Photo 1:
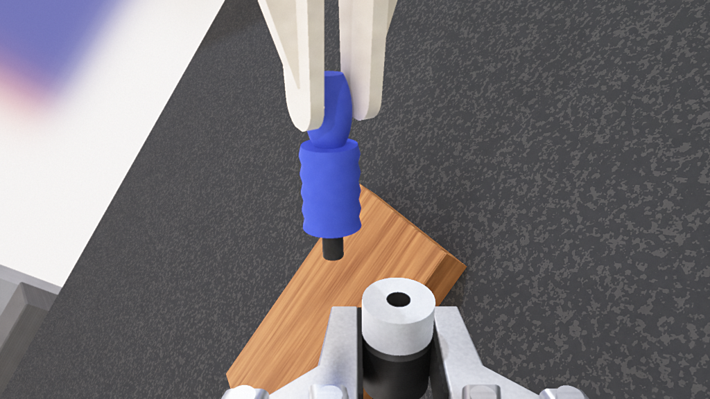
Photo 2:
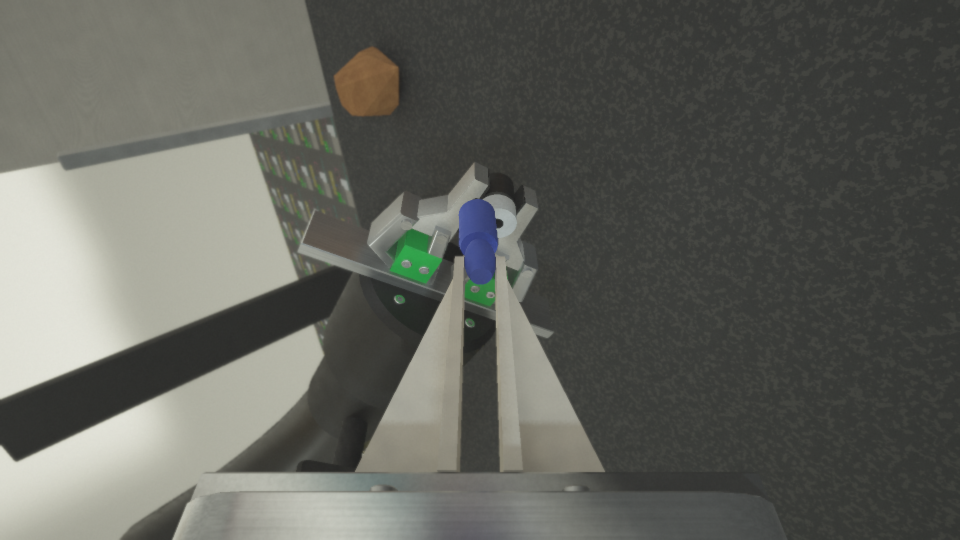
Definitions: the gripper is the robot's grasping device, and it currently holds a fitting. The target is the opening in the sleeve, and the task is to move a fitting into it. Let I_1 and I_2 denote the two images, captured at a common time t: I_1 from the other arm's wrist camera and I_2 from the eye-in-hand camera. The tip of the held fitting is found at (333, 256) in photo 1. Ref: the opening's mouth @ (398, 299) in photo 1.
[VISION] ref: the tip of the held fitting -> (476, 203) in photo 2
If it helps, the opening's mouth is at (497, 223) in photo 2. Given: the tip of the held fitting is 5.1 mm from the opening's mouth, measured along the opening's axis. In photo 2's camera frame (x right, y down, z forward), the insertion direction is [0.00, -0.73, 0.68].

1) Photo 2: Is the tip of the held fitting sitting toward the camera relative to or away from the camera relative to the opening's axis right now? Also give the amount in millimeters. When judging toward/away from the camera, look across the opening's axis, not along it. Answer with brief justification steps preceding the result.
Photo 2: tip at (476, 203), opening at (497, 223)
Photo 1: tip at (333, 256), opening at (398, 299)
Let g be the gap along the axis, d the offset away from photo 2's camera, and s the offset to the right in photo 2
s ≈ -7.4 mm
In photo 2 it looks -7.3 mm out along the axis: 0.66 g + 0.75 d + 0.03 s = -7.3
In photo 1 it looks 8.1 mm out along the axis: 0.78 g - 0.5 d + 0.37 s = 8.1
Solving: g = 5.0 mm, d = -13.9 mm
Answer: Toward, 13.9 mm

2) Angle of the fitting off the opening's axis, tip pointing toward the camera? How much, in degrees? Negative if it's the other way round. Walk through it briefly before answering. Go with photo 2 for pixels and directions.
If it were straight, the fitting would be seen about 39° from end-on
It's seen about 32° from end-on
Its back end leans 39 - 32 = 7° toward the camera, so its tip points away from the camera
Answer: -7

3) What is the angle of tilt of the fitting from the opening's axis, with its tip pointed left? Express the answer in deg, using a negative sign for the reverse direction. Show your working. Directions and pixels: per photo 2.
Tip at (476, 203)
30 mm back along its center line: (479, 258)
If it were straight, that would be at (475, 266)
The difference has a component of 4.6 px right
At about 3.38 px/mm, that's 4.6 / 3.38 = 1.4 mm
Its back end leans asin(1.4 / 30) = 3° that way, so its tip points left
Answer: 3

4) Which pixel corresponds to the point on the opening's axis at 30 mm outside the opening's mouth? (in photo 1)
(404, 164)

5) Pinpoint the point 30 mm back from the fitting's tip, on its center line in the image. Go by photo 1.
(328, 116)

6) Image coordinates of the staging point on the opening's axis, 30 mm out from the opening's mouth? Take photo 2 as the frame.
(499, 284)

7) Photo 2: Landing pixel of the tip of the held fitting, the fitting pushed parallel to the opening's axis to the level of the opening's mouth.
(476, 194)

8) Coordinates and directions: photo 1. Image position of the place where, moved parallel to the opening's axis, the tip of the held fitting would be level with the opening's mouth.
(333, 275)

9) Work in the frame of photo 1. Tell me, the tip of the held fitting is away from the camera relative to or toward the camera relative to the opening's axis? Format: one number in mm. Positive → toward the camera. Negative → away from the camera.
-7.8
